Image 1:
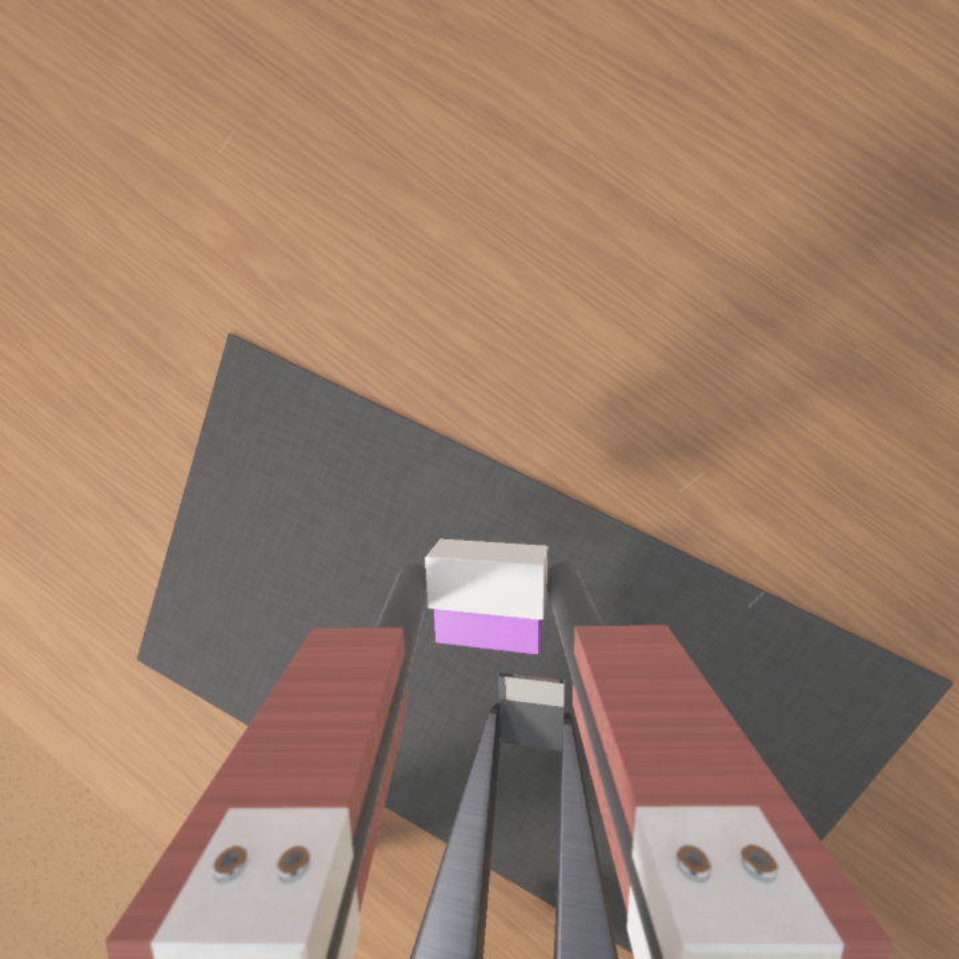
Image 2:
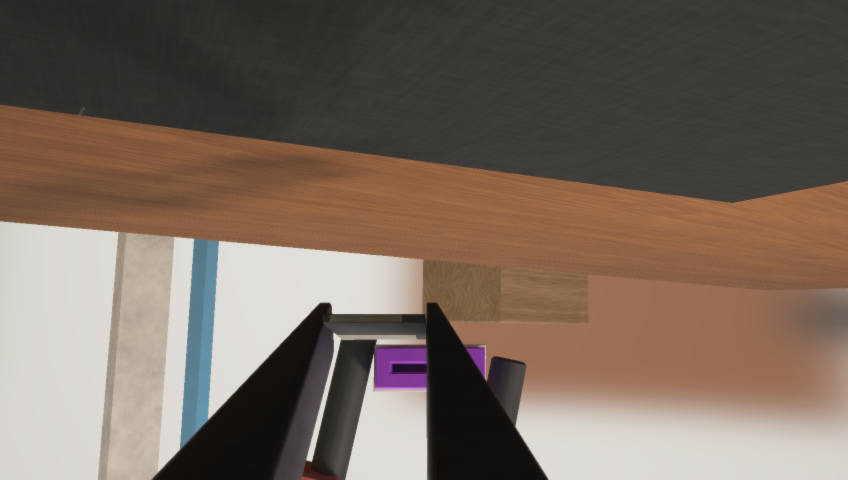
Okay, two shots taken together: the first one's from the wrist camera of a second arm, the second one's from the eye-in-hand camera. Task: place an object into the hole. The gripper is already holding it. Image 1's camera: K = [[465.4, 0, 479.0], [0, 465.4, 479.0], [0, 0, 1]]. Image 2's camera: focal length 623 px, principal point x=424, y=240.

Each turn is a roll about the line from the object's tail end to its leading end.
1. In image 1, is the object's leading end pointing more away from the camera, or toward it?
Toward
